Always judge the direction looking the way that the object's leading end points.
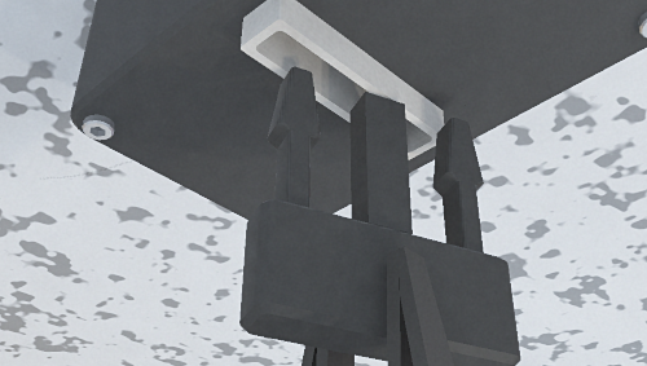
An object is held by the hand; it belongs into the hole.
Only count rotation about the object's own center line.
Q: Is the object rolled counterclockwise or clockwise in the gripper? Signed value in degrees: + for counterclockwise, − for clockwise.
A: 21
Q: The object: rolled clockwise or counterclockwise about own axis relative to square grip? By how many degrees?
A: Counterclockwise, 21°
